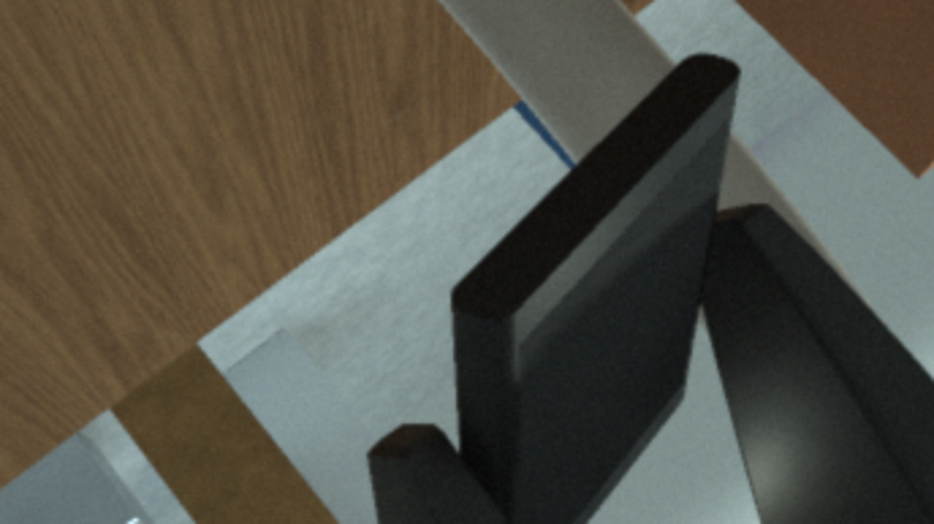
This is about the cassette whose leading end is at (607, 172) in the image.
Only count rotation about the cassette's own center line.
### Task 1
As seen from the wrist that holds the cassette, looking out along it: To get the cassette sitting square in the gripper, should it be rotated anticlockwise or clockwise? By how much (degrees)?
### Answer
13° anticlockwise
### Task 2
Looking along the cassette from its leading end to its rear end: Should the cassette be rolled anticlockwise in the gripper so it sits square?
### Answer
No
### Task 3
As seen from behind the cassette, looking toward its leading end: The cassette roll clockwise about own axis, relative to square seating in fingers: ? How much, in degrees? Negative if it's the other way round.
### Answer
13
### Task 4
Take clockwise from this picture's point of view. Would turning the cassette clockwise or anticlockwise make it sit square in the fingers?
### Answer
Clockwise
